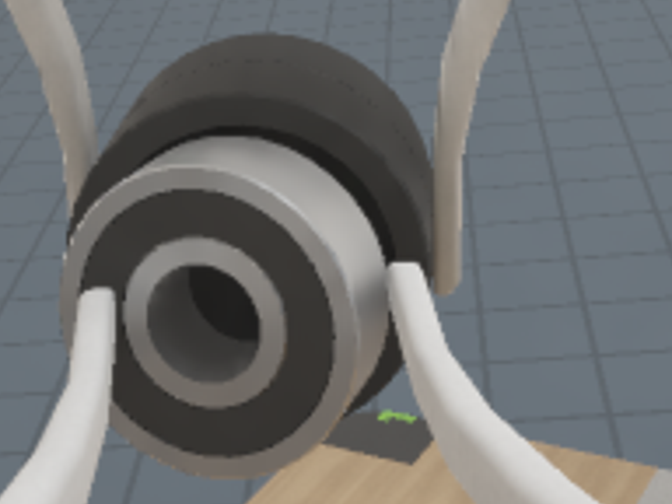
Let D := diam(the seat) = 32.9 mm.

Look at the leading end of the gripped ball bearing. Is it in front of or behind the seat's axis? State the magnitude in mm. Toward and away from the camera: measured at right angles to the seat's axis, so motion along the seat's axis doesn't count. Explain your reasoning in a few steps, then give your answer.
Leading end at (242,285), seat at (245,270)
Gap along the axis ≈ 4.0 mm
Pushed straight in, it lands at (247,269)
Its miss has a component of 1.2 px toward the viewer
Scale that way ≈ 8.61 px/mm
Offset = 1.2 / 8.61 = 0.1 mm
Final answer: in front, 0.1 mm
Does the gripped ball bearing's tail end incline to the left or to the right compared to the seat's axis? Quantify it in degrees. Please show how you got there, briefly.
Leading end at (242,285)
10 mm back along its center line: (207,320)
If it were straight, that would be at (229,328)
The difference has a component of 23.8 px to the left
At about 10.02 px/mm, that's 23.8 / 10.02 = 2.4 mm
Its tail end leans asin(2.4 / 10) = 14° that way, so its leading end points to the right
Final answer: left, 14°
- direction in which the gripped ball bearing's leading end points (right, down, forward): [0.33, -0.10, 0.94]
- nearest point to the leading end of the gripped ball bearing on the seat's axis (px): (240,286)
